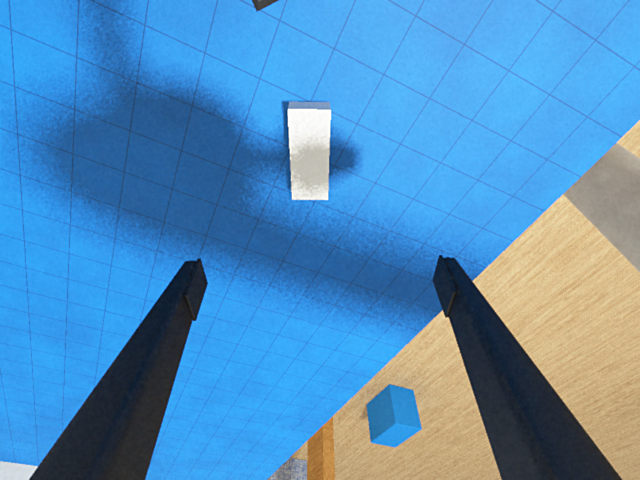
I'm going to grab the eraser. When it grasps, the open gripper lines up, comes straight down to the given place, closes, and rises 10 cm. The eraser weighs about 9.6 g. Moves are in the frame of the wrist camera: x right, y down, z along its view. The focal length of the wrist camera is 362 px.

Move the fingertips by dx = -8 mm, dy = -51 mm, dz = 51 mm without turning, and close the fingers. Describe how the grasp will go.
The fingers miss it, and close on air.
